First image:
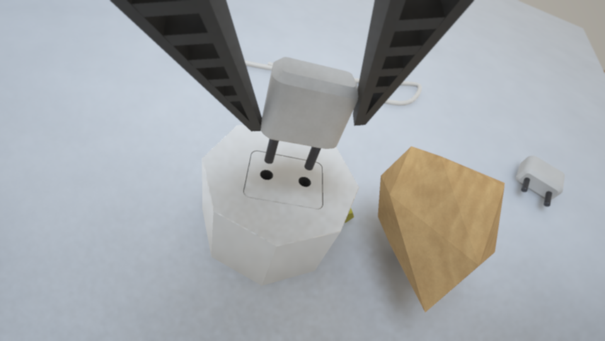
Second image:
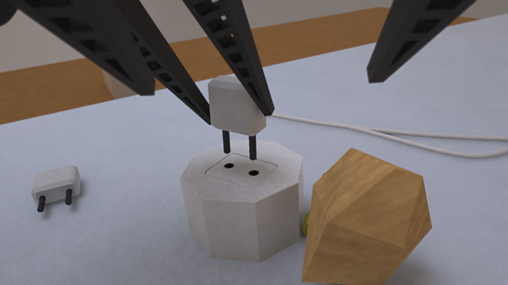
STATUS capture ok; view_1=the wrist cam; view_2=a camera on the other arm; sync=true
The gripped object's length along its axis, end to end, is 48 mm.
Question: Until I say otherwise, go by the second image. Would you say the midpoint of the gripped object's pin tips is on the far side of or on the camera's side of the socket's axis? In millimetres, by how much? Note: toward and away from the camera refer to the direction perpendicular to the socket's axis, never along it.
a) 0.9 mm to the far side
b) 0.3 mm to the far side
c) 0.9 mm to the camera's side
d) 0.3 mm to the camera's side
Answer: a

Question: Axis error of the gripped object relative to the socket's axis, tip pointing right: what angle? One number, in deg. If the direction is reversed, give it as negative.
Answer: -3

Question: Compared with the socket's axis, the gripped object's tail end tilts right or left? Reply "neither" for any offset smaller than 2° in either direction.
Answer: right

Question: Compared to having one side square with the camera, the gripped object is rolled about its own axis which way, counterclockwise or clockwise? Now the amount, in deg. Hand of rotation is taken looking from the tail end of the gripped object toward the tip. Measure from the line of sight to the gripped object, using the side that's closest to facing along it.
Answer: clockwise, 34°

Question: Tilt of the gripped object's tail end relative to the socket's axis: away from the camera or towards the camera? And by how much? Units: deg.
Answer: away, 2°

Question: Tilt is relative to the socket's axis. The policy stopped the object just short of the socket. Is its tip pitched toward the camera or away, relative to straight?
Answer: Its tip is pitched toward the camera.

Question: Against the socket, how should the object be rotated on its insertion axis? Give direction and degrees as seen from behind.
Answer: Clockwise 3°

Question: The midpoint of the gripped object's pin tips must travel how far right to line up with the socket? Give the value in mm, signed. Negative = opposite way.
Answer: -0.1
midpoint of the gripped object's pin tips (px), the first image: [288, 164]
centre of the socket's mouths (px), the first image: [285, 178]
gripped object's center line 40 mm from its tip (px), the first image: [312, 91]
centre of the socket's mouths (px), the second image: [241, 169]
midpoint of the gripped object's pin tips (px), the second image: [239, 155]
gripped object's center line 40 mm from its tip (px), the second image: [236, 93]
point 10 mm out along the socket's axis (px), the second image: [239, 155]
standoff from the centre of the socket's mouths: 9.2 mm
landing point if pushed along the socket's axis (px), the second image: [241, 168]
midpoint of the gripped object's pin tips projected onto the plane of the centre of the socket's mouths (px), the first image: [284, 176]
